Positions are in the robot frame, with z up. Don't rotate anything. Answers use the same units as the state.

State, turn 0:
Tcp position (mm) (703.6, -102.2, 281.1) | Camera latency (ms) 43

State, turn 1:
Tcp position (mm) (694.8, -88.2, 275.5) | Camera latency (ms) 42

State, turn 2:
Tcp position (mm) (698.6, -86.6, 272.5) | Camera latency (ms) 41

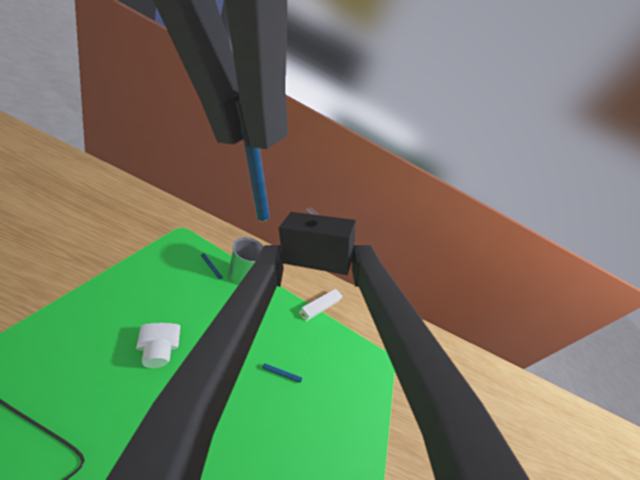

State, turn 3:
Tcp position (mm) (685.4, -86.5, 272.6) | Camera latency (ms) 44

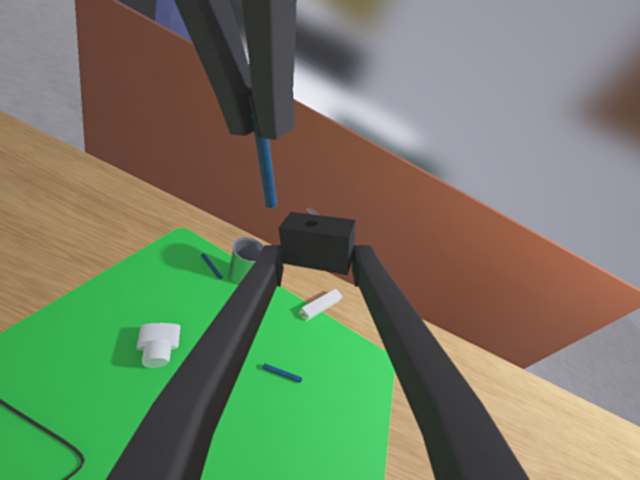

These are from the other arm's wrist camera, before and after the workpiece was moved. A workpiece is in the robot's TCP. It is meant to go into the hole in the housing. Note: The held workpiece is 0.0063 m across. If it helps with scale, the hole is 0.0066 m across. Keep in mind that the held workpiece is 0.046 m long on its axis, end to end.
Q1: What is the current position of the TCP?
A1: (685.4, -86.5, 272.6)
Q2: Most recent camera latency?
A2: 44 ms
